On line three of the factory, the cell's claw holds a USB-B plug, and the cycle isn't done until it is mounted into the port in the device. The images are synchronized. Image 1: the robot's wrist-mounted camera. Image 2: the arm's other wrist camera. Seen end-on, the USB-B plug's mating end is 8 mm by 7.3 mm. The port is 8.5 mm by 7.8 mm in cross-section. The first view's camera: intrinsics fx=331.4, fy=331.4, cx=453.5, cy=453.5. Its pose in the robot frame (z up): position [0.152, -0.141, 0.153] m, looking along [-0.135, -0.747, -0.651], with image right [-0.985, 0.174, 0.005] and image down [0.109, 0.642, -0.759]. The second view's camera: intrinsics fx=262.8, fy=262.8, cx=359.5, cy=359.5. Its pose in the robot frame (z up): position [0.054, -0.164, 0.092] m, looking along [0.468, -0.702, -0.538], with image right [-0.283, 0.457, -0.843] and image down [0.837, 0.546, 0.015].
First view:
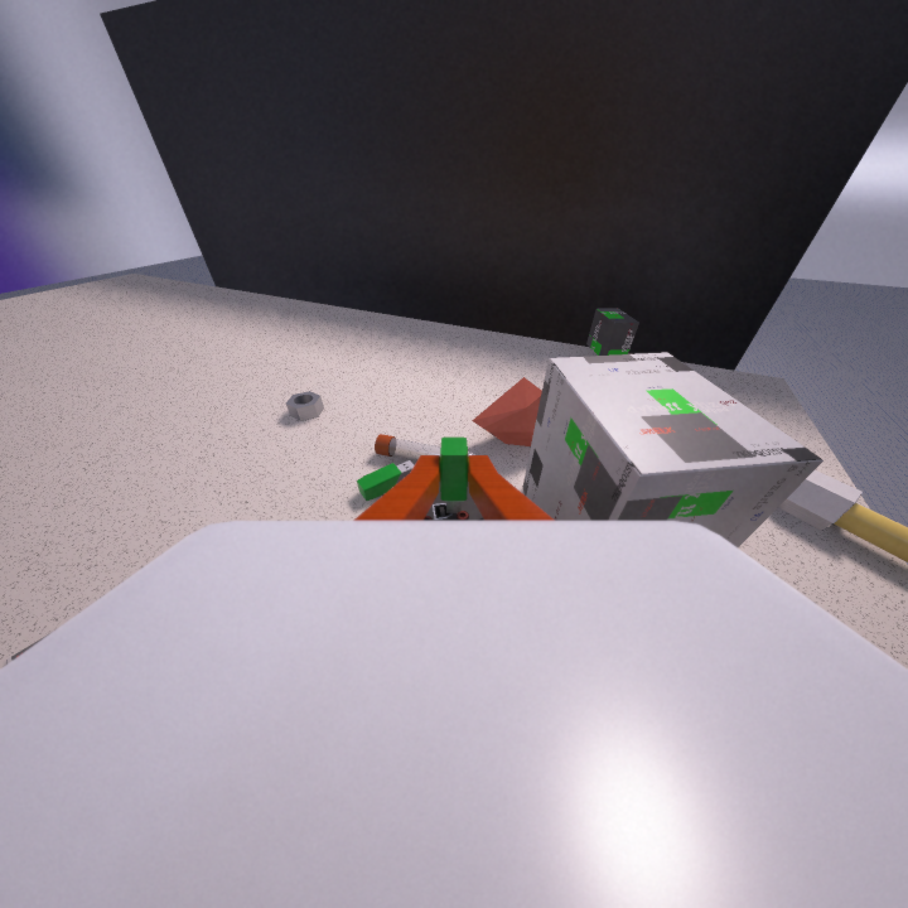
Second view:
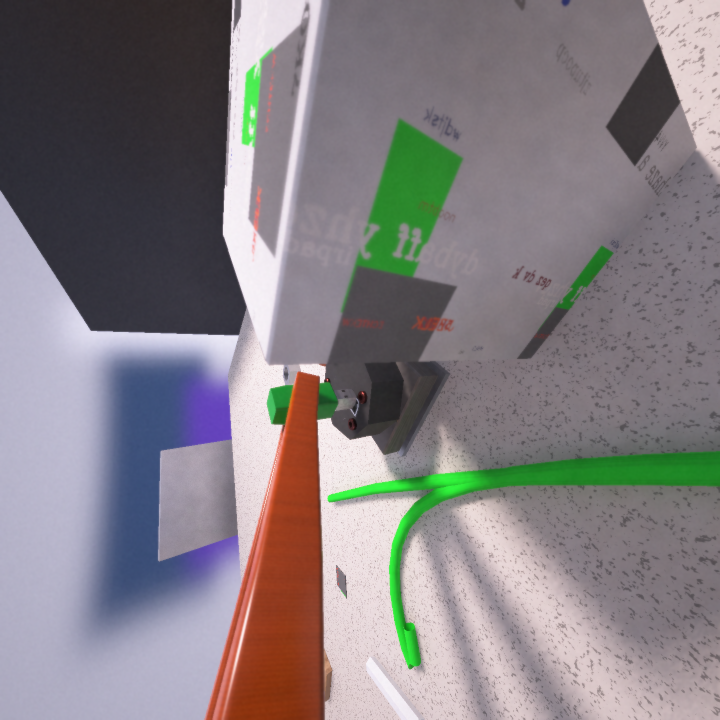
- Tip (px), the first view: (453, 507)
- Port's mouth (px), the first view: (442, 510)
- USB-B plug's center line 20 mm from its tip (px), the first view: (453, 479)
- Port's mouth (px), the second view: (353, 403)
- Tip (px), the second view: (352, 397)
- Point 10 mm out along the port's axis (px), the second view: (336, 405)
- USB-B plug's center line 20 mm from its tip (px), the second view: (315, 401)
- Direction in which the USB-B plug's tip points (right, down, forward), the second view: [0.84, -0.02, 0.54]
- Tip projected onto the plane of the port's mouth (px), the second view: (357, 397)
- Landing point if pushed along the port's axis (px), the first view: (453, 511)

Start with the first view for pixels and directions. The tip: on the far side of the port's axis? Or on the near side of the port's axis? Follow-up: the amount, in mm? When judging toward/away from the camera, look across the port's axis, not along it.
0.5 mm to the near side

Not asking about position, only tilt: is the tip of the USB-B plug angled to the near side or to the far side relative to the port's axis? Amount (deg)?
0°

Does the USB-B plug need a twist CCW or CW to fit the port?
It needs a 10° twist CCW.

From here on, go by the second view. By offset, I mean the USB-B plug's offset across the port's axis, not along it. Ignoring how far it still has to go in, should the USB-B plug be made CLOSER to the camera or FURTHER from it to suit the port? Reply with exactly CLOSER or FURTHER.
FURTHER

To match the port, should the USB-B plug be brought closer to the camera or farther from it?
Farther

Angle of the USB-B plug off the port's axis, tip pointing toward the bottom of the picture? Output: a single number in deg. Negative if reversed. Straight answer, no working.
0
